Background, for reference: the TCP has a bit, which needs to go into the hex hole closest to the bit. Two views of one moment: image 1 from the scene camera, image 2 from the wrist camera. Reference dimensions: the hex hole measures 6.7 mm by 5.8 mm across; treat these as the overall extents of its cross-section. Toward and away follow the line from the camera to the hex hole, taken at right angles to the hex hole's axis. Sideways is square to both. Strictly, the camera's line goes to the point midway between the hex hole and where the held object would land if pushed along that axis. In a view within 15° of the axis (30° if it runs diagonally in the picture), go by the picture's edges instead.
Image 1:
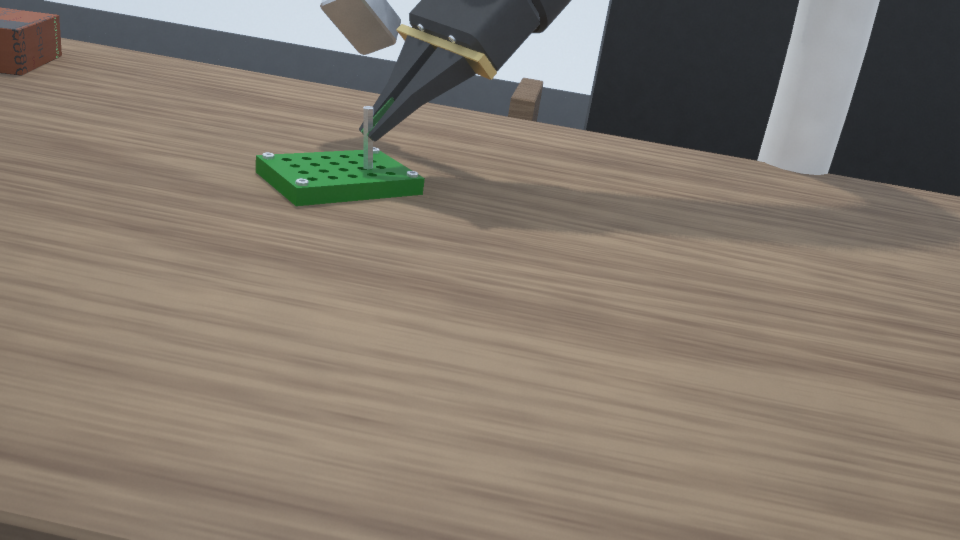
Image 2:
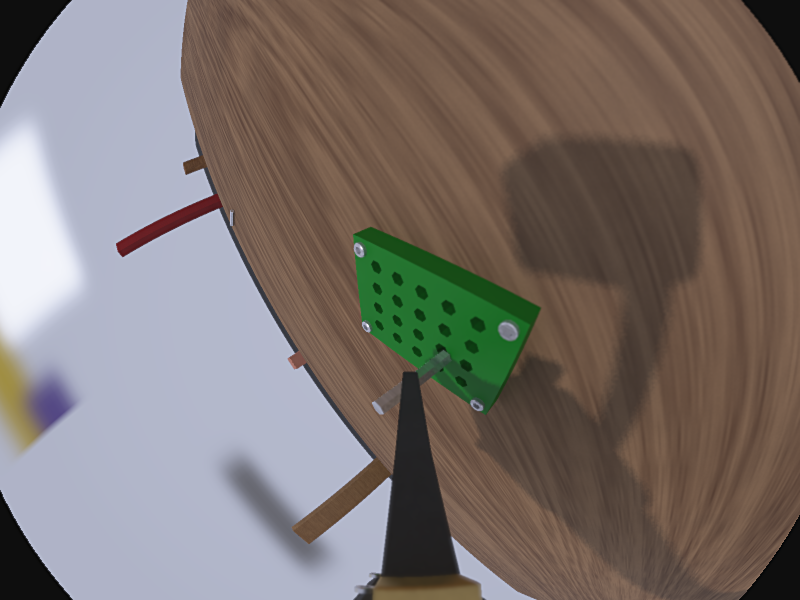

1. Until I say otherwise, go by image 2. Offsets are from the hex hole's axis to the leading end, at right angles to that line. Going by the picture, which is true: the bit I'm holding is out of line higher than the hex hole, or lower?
lower
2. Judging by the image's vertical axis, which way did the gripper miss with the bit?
Down
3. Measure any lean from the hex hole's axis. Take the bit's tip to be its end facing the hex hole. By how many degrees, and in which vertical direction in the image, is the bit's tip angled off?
5° down
